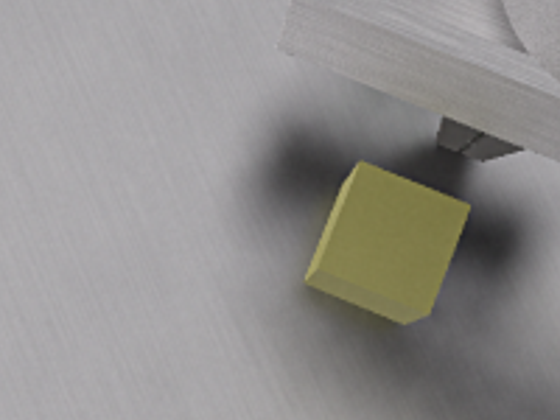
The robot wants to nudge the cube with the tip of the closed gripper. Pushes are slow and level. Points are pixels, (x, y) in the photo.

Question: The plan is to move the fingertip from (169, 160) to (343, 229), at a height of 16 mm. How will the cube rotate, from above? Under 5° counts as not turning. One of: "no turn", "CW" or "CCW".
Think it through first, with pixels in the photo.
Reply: In the photo, it goes mostly right.
The center of mass is at (383, 245).
The push's line passes through the center of mass.
Pushing right, through the center of mass, slides it with almost no turn.
Answer: no turn
